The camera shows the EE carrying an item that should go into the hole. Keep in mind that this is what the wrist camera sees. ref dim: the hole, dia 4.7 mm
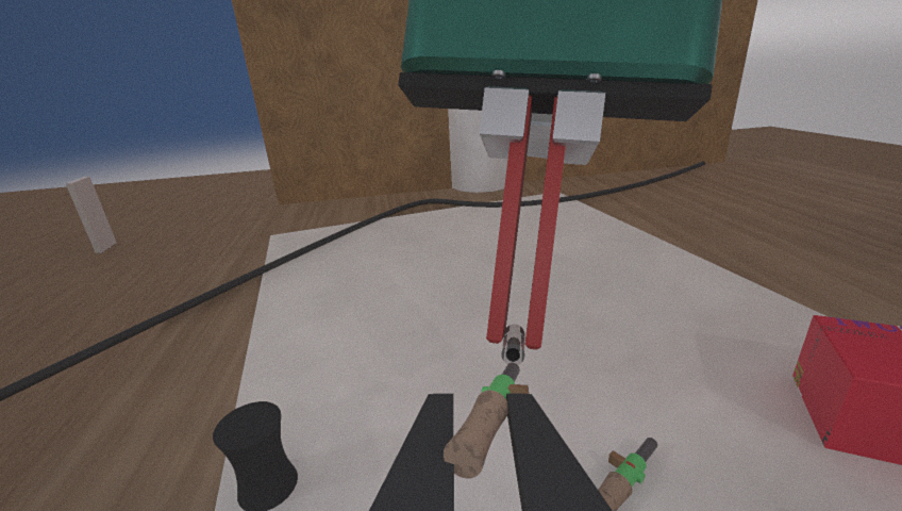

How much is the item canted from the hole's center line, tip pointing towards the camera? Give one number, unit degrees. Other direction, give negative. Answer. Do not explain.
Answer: 1
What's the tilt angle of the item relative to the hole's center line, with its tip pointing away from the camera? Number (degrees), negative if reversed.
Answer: -1
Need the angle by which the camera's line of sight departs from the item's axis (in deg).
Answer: 27
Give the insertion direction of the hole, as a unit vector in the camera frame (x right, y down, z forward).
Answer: [0.17, -0.14, 0.98]
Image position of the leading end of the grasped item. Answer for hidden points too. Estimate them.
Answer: [513, 369]
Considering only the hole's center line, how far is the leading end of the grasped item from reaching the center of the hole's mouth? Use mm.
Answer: 14.7 mm
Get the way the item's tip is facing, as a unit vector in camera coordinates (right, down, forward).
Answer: [0.36, -0.15, 0.92]
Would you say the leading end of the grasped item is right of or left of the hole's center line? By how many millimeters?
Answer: 0.4 mm right
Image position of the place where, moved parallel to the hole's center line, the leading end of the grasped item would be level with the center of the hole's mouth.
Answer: [514, 352]
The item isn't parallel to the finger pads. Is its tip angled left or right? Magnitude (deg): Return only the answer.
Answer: 21° right
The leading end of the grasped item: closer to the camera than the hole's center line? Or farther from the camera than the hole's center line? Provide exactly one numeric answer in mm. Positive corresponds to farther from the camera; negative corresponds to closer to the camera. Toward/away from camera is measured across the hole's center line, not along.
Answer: -1.1
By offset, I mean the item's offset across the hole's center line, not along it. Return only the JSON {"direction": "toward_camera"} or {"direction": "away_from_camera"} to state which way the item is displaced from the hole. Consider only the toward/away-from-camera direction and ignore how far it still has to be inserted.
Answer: {"direction": "toward_camera"}
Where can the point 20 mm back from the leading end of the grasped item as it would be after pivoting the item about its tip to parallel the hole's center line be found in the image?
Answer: [511, 398]
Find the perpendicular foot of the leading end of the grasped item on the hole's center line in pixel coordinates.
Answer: [511, 372]
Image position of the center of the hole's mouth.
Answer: [512, 354]
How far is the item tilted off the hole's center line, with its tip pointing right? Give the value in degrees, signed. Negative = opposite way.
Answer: 11
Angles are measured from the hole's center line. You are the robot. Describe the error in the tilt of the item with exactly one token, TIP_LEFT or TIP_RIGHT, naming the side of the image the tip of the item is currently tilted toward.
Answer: TIP_RIGHT
